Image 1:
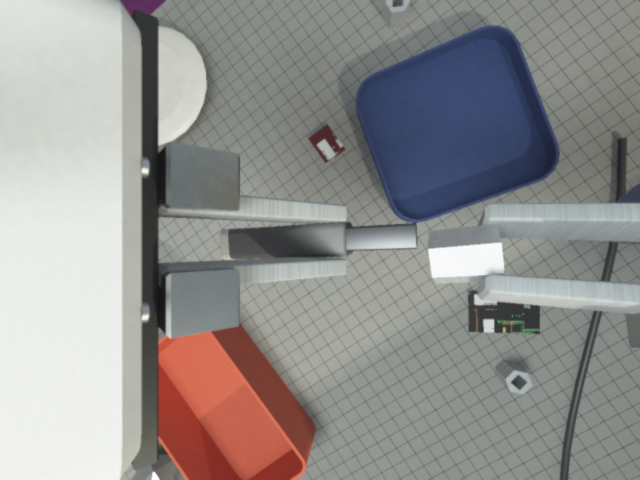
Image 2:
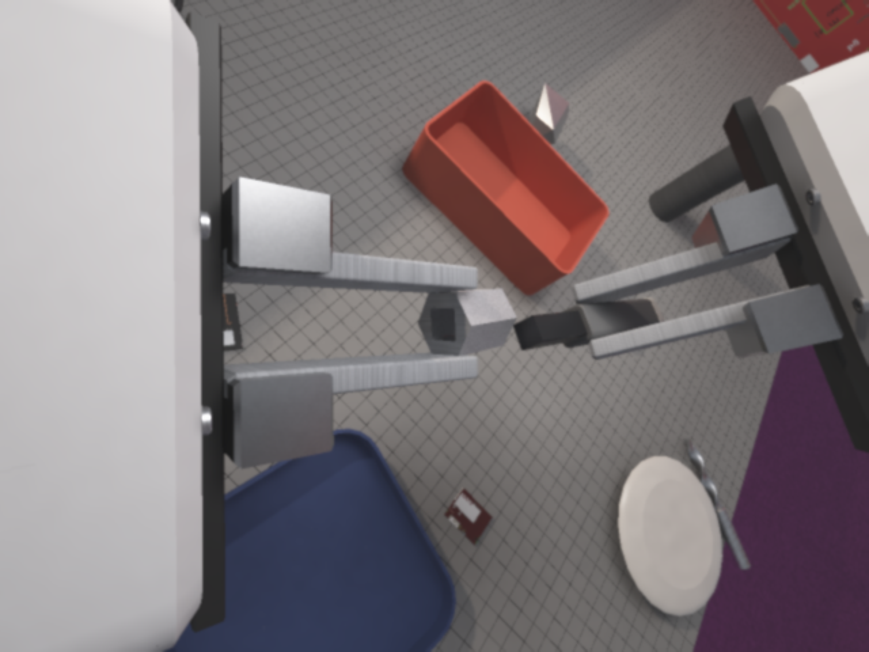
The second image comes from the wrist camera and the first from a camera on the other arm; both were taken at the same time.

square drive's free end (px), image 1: (416, 235)
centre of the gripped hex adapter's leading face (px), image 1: (432, 257)
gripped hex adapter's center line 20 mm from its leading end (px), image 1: (488, 253)
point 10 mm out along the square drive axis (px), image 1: (444, 234)
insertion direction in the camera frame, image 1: [-0.94, 0.04, 0.35]
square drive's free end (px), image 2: (527, 333)
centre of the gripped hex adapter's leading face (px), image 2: (490, 316)
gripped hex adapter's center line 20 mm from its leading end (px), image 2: (451, 323)
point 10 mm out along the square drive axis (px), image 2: (507, 336)
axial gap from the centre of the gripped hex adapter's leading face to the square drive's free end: 5.2 mm
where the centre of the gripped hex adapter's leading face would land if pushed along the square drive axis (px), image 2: (500, 315)
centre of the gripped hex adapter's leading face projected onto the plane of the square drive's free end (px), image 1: (418, 257)

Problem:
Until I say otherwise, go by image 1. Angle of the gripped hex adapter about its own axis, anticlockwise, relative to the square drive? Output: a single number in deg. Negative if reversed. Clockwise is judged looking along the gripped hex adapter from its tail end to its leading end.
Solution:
-23.7

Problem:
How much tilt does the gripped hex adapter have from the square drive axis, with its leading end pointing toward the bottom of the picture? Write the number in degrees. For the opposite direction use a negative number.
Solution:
3.5

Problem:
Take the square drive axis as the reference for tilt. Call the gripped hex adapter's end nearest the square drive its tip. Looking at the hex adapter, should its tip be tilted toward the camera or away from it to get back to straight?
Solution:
toward

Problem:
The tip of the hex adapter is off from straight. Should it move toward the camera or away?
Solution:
toward

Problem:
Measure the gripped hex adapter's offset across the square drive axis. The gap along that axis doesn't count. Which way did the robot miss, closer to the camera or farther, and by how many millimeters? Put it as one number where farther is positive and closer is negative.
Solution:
+9.4 mm

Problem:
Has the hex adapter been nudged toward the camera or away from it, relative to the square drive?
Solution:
Away from it

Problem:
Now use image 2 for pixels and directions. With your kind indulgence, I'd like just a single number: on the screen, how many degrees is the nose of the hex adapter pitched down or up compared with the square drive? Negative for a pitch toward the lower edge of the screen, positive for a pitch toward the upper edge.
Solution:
+2.3°

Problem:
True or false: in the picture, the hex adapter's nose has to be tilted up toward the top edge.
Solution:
False
